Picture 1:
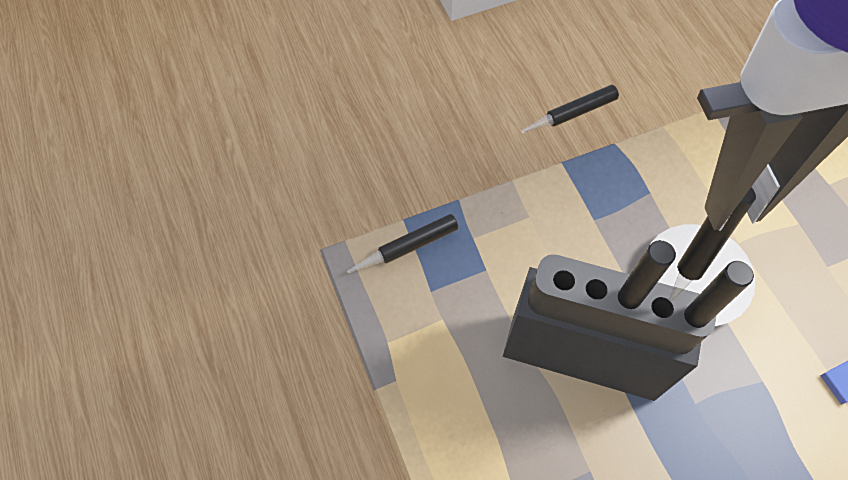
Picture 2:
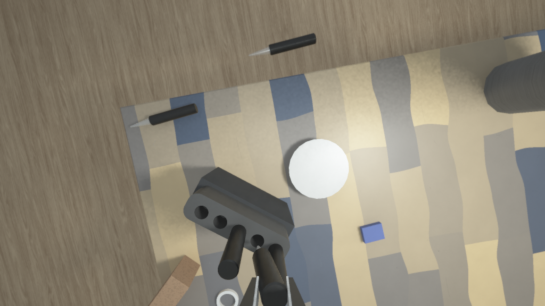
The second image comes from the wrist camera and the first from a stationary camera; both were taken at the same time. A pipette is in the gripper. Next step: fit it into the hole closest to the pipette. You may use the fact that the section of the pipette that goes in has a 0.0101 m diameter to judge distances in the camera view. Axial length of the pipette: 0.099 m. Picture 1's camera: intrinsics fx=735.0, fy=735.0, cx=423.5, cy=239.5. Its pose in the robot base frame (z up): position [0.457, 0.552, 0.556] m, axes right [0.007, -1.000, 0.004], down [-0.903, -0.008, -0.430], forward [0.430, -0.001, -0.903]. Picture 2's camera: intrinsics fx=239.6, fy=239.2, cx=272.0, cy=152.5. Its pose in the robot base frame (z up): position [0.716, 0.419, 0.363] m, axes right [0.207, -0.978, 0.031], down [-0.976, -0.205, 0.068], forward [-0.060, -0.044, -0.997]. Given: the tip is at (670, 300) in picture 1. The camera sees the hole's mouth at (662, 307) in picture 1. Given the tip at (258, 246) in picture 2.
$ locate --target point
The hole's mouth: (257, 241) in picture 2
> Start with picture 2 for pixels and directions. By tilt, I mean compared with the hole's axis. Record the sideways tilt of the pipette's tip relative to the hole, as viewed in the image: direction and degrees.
Left, 6°

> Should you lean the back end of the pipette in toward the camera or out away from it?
away

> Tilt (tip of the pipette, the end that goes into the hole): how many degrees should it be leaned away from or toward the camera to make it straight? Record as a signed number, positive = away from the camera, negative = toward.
-11°
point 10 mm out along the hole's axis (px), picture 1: (667, 301)
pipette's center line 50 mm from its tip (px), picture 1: (702, 250)
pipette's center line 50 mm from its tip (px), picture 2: (264, 265)
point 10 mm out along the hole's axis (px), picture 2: (256, 245)
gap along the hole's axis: 12.2 mm
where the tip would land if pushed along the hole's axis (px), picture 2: (258, 241)
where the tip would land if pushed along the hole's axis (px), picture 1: (664, 307)

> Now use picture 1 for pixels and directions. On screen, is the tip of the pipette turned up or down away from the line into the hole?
down

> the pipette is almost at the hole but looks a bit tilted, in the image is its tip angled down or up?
its tip is angled down.
